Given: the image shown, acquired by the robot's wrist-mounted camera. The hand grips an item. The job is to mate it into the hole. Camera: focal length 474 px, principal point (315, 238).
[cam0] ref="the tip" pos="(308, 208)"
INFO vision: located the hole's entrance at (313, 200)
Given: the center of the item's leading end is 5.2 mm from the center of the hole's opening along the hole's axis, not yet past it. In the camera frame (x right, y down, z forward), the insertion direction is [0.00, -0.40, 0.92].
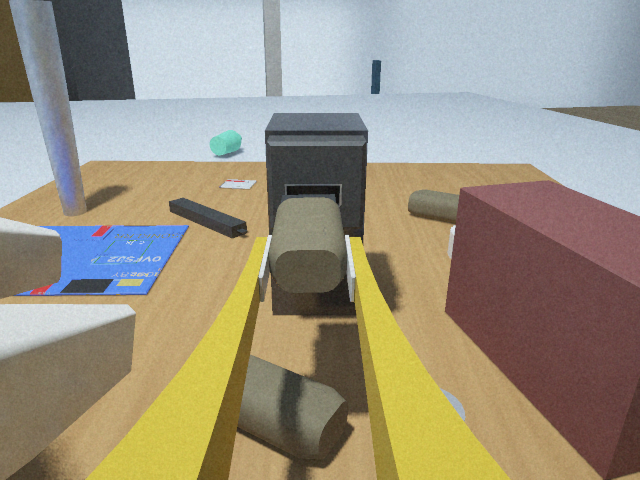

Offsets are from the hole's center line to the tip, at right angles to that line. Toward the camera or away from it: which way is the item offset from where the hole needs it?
Away
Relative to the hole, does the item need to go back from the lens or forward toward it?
Forward toward the lens, 1 mm.
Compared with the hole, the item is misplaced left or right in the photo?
Left
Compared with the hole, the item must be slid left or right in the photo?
Right
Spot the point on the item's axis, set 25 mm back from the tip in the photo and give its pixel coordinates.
(308, 234)
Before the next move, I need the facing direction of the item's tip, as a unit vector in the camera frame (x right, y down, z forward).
[-0.01, -0.39, 0.92]
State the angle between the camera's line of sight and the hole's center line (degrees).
19°
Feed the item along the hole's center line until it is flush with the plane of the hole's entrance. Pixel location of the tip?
(308, 204)
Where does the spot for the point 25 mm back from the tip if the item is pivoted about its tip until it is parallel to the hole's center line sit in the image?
(308, 234)
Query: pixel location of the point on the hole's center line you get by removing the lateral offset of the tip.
(313, 205)
